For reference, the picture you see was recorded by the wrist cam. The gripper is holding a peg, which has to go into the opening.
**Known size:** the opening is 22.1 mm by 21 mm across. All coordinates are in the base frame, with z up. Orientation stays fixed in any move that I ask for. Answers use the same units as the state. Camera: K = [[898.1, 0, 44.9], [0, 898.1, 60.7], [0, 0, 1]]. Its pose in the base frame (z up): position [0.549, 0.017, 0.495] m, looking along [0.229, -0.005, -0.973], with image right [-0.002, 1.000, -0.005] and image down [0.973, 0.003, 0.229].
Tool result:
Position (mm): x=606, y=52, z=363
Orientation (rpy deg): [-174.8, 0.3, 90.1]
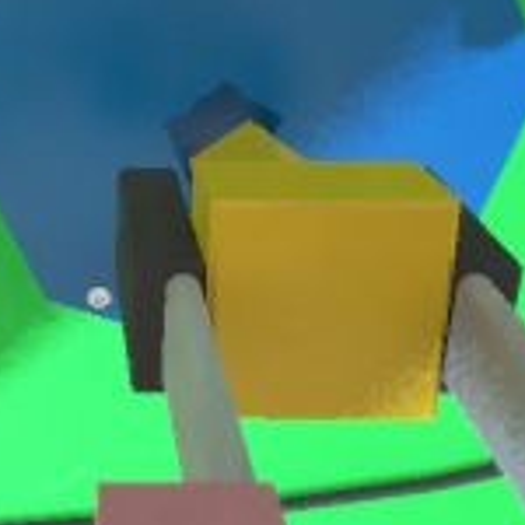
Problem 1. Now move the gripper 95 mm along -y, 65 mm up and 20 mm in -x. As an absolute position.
x=586, y=-43, z=428

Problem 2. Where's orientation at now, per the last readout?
[-174.8, 0.3, 90.1]
